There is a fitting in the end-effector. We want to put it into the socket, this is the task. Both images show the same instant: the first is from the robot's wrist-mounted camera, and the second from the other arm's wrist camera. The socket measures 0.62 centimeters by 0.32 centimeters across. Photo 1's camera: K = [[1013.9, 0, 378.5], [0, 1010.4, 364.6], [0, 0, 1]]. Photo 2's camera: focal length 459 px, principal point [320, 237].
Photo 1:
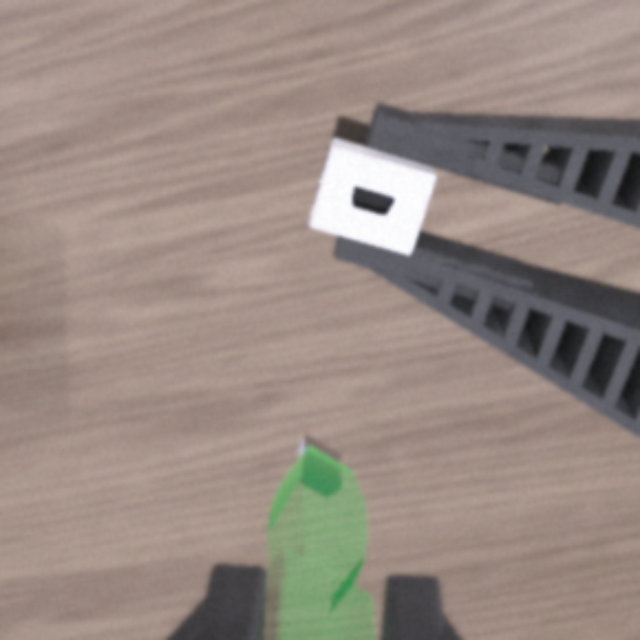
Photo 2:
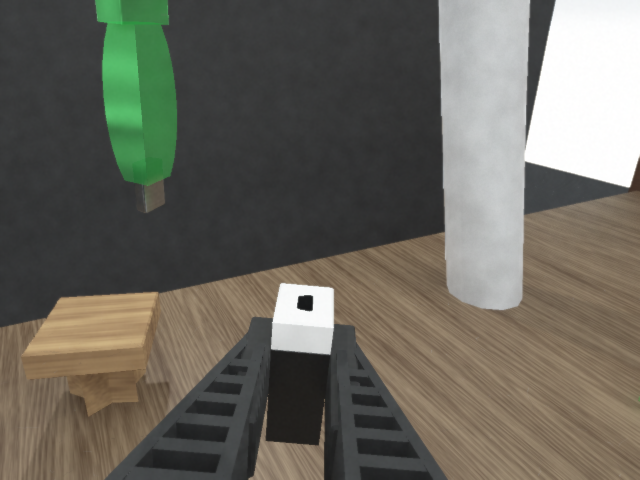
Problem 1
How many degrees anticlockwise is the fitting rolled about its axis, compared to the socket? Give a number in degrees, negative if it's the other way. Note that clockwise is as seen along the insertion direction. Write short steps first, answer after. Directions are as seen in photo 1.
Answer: Across its tip, its midline runs from [300, 440] to [335, 461]
Matched to the socket, that would run from [298, 445] to [338, 455]
So it's rolled about 18° clockwise
Final answer: -18

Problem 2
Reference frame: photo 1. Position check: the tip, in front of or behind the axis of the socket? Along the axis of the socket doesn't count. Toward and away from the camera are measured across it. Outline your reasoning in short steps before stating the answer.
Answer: Photo 1: tip at [318, 450], socket at [371, 201]
Photo 2: tip at [150, 207], socket at [305, 302]
Let g be the gap along the axis, d the offset away from photo 1's camera, and s the offset to the right in photo 1
s ≈ -5.0 mm
In photo 1 it looks 31.4 mm out along the axis: 0.21 g + 0.97 d + 0.08 s = 31.4
In photo 2 it looks 14.4 mm out along the axis: 0.85 g - 0.12 d - 0.52 s = 14.4
Solving: g = 18.0 mm, d = 28.9 mm
Final answer: Behind
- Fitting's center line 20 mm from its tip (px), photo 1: [317, 533]
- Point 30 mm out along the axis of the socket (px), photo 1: [373, 261]
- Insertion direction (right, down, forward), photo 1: [-0.01, -0.37, 0.93]
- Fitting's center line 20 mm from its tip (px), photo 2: [140, 91]
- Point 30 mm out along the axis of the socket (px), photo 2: [319, 154]
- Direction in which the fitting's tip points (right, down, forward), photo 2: [-0.09, 0.89, 0.44]
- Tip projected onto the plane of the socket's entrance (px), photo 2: [155, 293]
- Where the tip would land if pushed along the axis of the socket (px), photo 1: [324, 395]

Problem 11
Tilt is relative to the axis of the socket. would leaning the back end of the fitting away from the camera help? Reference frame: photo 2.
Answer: yes

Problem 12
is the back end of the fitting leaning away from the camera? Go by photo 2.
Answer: no
